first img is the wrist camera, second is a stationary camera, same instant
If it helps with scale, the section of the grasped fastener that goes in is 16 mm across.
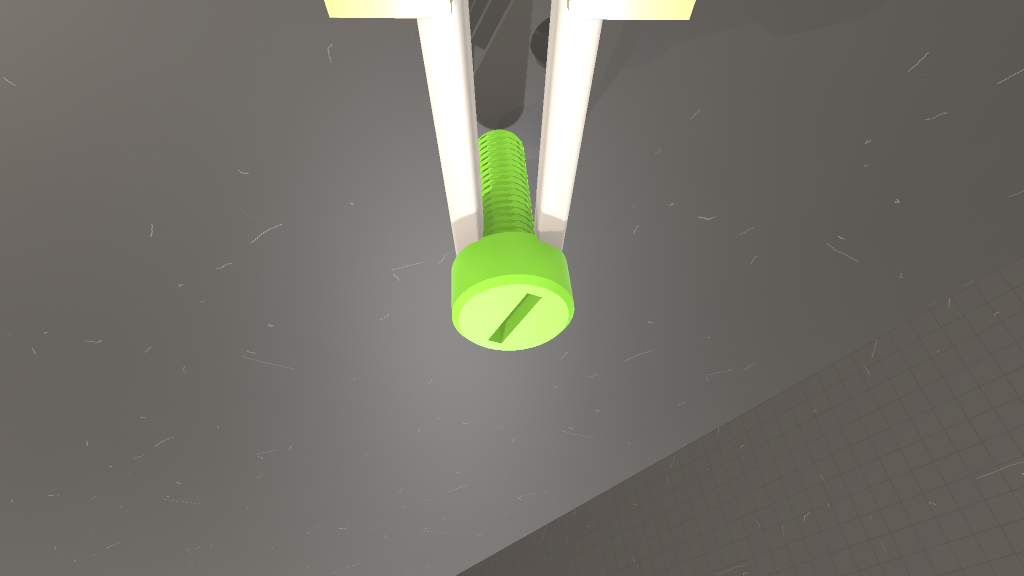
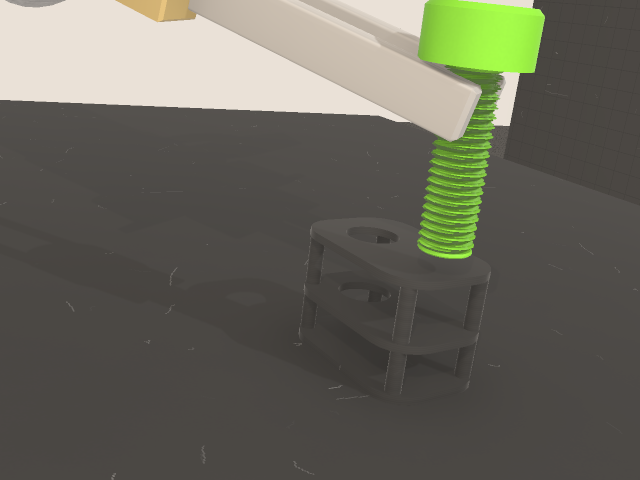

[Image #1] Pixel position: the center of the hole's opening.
[561, 43]

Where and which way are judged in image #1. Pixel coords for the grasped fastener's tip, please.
[498, 149]

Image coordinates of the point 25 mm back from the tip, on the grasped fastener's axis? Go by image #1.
[503, 203]

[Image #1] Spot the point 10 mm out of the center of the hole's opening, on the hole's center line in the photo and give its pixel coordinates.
[565, 62]

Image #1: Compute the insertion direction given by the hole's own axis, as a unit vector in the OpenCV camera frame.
[-0.09, -0.77, 0.63]

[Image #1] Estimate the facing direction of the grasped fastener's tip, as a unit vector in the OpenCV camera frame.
[-0.07, -0.77, 0.63]

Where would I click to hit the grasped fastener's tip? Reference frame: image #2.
[444, 250]

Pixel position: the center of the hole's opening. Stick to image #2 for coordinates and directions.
[372, 234]

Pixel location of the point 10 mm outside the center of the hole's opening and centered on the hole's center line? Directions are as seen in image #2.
[376, 205]

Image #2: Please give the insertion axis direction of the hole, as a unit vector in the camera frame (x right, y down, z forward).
[-0.11, 0.95, 0.30]

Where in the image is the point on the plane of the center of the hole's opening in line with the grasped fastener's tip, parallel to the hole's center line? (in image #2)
[440, 273]

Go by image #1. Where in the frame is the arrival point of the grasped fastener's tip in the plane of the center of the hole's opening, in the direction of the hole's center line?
[496, 135]

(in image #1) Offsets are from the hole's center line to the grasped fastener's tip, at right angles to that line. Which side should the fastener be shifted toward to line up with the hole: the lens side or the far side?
the lens side

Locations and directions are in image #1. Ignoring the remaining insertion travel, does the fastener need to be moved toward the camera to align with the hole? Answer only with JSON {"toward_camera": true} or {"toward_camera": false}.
{"toward_camera": true}

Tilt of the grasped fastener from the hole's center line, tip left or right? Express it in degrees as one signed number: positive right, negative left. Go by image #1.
1

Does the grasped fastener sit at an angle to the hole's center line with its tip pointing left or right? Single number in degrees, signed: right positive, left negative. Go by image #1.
1

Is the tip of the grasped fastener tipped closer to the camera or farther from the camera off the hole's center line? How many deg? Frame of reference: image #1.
0°

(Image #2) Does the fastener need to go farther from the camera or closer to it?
Farther from the camera, by 28.3 mm.

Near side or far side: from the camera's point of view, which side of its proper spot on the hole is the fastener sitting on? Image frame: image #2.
Near side
